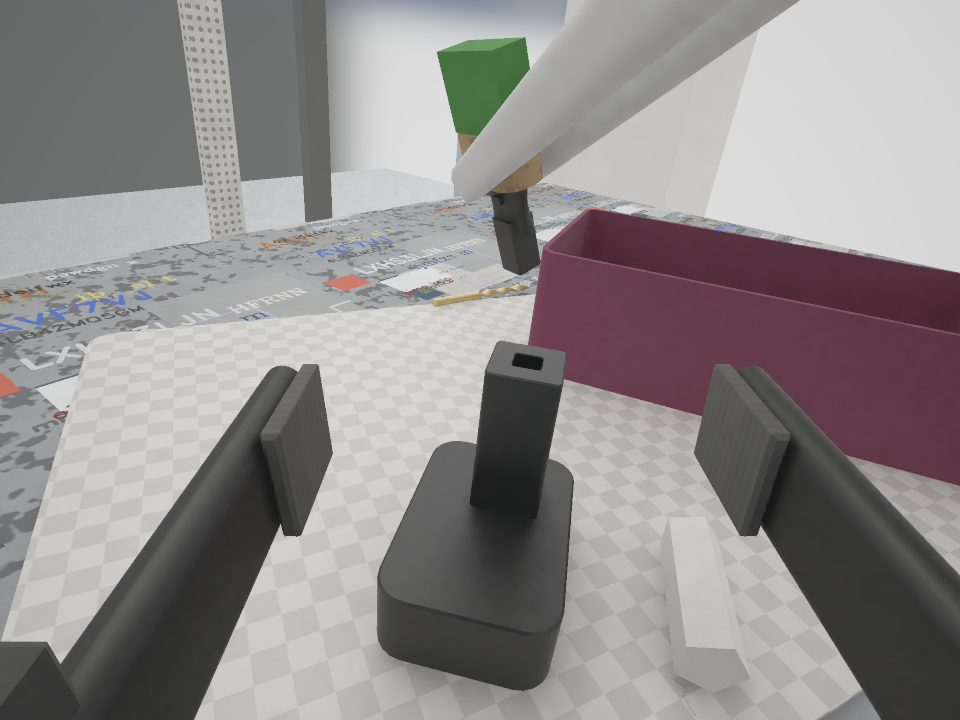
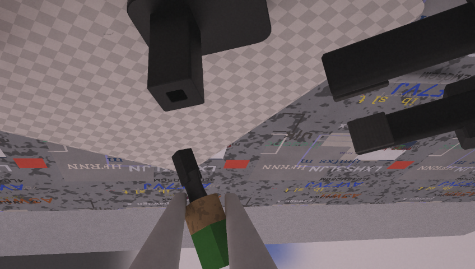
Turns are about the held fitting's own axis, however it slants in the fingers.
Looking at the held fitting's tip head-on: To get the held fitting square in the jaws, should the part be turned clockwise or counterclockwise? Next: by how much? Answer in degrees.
clockwise, 26°
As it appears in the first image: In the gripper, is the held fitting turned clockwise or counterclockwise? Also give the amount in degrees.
clockwise, 26°
